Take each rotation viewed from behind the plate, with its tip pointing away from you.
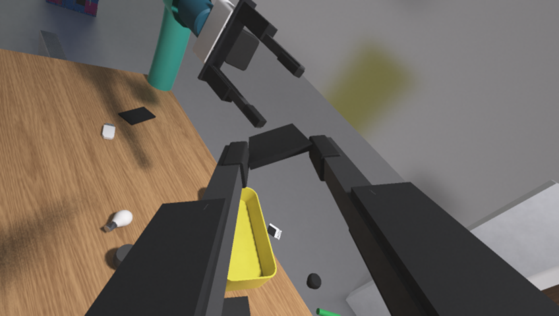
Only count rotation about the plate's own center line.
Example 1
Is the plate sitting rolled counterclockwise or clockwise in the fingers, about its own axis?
counterclockwise
